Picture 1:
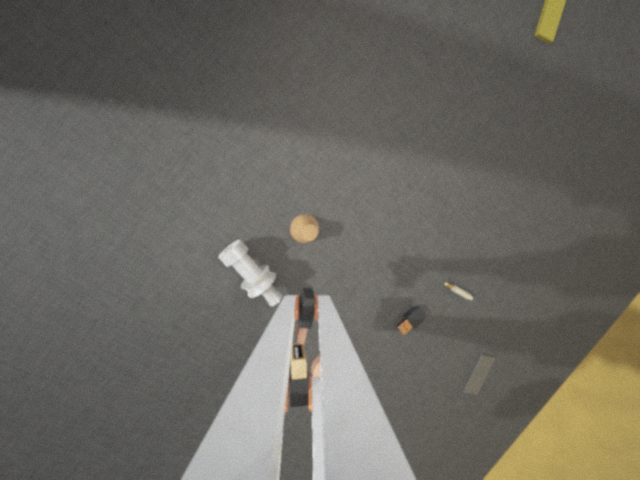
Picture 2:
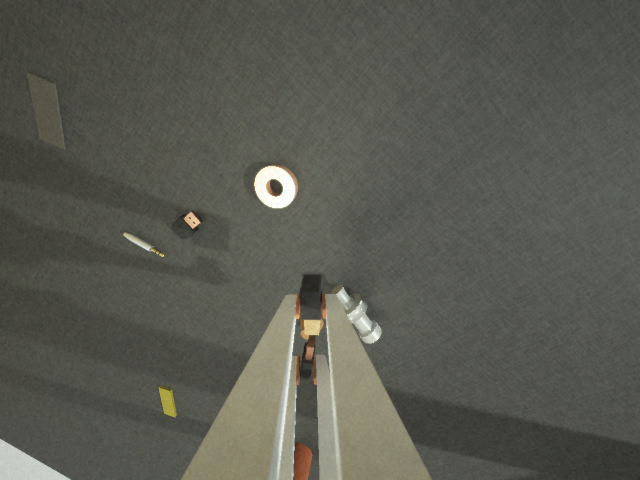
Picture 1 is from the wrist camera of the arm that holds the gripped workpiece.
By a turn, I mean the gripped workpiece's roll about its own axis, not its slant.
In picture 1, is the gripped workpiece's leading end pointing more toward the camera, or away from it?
away
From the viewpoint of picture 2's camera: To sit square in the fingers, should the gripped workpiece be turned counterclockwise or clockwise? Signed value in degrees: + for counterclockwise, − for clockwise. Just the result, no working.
+7
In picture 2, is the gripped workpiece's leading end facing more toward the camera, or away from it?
toward
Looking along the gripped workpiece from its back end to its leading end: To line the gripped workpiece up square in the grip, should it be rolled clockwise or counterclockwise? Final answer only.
clockwise
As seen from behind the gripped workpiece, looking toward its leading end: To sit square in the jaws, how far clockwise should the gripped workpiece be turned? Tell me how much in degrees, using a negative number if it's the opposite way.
+7
